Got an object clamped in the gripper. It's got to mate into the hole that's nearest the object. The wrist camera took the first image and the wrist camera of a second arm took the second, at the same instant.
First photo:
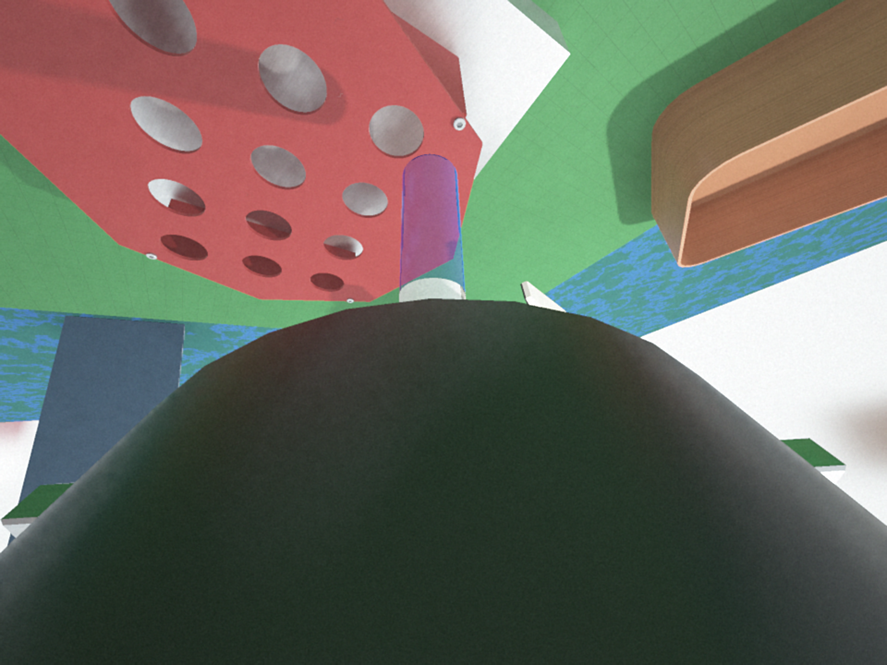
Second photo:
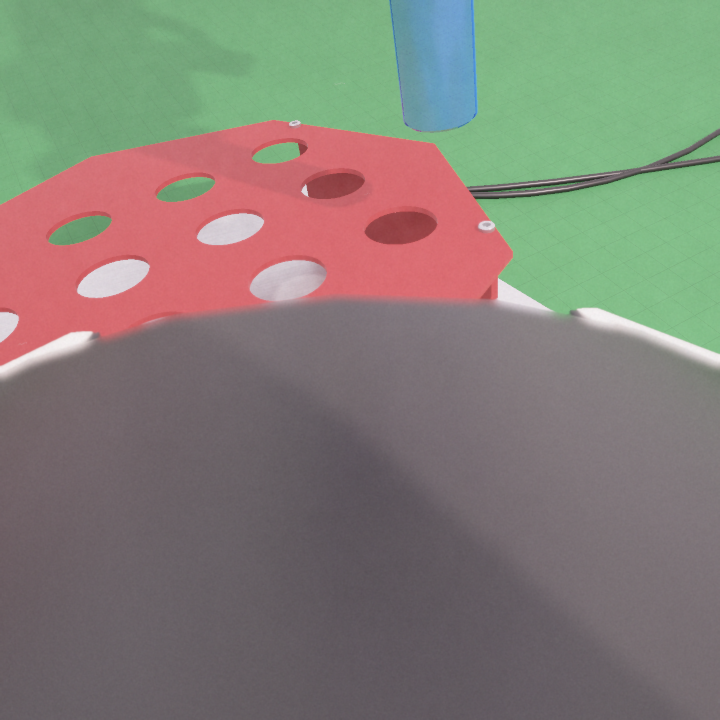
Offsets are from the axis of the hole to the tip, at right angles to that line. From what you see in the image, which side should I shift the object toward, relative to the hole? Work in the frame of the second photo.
The left

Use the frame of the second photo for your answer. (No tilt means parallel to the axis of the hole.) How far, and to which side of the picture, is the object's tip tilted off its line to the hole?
2° to the right

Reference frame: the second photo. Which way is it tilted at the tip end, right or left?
right

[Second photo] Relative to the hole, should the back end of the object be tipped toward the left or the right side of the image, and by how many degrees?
Toward the right side, 2 degrees

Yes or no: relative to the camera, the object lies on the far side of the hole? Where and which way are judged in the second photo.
No

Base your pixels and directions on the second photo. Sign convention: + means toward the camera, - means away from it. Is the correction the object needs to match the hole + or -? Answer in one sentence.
The correction is -.
